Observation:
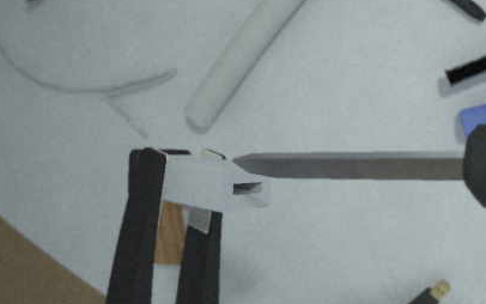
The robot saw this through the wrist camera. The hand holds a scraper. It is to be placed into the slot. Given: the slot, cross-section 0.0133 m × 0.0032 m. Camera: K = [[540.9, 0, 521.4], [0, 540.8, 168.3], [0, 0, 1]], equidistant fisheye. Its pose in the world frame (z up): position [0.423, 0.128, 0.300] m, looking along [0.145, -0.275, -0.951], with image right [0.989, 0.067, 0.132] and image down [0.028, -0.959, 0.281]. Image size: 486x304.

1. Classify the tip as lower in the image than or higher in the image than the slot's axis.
Higher
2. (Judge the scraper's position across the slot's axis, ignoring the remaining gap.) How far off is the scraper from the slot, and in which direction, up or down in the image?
5.5 mm up
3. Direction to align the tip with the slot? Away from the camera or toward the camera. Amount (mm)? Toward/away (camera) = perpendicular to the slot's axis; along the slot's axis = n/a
Away, 18.5 mm
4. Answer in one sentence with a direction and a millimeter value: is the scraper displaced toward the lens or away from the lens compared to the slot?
It is displaced 18.5 mm toward the lens.
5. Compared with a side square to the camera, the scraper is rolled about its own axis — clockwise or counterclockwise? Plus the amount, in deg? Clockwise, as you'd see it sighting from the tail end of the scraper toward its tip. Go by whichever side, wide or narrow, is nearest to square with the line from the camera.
Clockwise, 24 deg
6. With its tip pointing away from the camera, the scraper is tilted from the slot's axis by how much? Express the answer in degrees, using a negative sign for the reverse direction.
1
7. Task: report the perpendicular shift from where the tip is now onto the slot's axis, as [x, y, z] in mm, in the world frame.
[5.4, -11.8, -14.3]
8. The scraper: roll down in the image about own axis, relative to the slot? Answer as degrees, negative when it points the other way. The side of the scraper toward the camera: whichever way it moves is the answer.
-25
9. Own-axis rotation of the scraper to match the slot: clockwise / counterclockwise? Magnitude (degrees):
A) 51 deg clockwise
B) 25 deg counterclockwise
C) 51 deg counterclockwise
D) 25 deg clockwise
B
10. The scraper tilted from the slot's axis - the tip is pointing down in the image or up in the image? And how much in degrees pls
Down, 6 deg
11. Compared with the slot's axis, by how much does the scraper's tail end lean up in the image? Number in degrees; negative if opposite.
6
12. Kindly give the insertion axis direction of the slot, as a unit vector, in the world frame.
[-0.94, -0.02, -0.34]
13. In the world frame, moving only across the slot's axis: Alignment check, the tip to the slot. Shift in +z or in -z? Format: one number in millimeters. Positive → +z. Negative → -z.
-14.3
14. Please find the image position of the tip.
x=240, y=166
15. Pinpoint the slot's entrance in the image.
x=248, y=188
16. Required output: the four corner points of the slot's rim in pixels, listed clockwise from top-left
x=233, y=183, x=262, y=181, x=261, y=192, x=232, y=195
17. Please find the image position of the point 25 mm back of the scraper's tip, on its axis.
x=323, y=166
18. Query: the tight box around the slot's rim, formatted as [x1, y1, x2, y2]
[232, 181, 262, 195]
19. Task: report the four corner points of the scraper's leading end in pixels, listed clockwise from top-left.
x=232, y=158, x=249, y=170, x=248, y=173, x=231, y=161
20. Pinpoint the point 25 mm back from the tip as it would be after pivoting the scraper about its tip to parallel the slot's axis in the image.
x=323, y=177
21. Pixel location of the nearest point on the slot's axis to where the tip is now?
x=279, y=193
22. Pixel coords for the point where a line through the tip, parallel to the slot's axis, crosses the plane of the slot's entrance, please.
x=207, y=161
